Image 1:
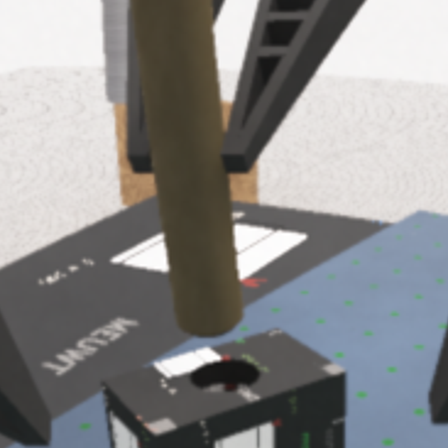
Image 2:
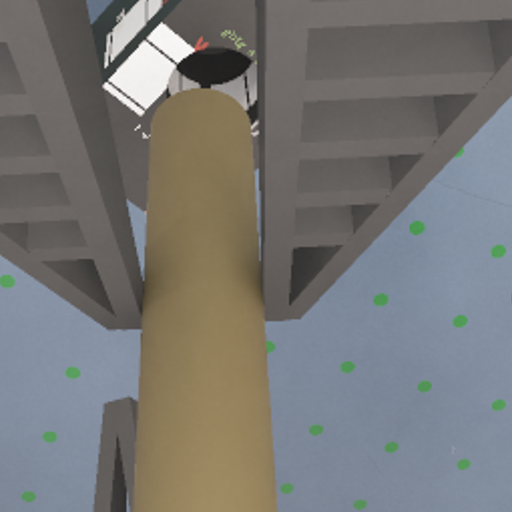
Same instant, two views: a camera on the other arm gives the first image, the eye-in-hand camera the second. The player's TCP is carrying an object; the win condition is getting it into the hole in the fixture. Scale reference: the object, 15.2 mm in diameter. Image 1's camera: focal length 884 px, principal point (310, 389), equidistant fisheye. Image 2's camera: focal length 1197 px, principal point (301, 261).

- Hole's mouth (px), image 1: (224, 374)
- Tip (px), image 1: (211, 324)
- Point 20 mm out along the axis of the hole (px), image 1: (220, 293)
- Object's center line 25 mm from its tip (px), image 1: (197, 222)
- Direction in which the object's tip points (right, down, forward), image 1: [0.06, 0.81, 0.58]
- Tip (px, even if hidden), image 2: (201, 123)
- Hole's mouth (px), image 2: (216, 93)
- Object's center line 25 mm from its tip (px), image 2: (202, 225)
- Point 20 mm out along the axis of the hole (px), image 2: (221, 152)
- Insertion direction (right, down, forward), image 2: [-0.10, -0.54, 0.83]
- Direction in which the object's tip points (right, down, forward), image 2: [-0.07, -0.64, 0.76]
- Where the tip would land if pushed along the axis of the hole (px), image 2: (199, 90)
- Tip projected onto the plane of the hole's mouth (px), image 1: (214, 372)

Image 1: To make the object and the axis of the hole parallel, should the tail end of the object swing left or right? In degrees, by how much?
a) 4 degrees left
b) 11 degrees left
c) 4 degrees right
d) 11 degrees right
c

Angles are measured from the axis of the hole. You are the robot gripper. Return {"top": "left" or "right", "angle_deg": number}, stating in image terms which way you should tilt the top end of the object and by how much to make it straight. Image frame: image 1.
{"top": "right", "angle_deg": 4}

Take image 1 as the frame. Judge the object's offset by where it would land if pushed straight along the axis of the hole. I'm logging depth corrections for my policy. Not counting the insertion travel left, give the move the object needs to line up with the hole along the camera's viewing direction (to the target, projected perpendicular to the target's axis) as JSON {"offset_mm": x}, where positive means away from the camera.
{"offset_mm": -2}

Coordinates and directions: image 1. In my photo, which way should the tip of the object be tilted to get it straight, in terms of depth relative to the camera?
Toward the camera

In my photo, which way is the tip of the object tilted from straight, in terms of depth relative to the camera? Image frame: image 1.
Away from the camera

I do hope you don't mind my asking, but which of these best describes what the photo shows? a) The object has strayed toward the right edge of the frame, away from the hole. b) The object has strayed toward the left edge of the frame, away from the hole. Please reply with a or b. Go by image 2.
b

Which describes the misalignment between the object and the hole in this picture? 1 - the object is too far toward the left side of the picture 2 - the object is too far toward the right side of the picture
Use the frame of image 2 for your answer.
1
